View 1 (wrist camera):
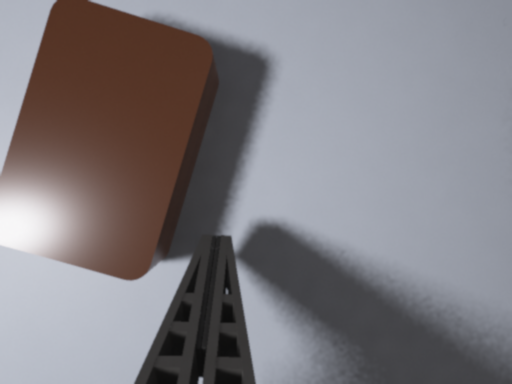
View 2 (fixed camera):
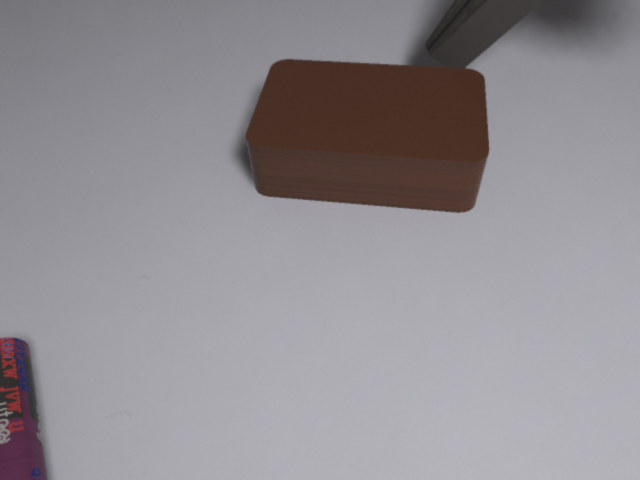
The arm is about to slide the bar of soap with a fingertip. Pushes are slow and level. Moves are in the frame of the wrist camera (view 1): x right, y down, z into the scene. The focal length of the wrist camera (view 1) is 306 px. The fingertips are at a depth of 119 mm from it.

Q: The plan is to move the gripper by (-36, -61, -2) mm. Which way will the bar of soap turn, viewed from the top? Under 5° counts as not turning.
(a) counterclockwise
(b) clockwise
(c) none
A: a

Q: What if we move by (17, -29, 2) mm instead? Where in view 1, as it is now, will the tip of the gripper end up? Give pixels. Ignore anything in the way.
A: (262, 176)

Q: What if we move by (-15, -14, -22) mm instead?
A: (161, 221)

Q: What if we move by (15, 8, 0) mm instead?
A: (255, 272)

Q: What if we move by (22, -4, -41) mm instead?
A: (283, 267)
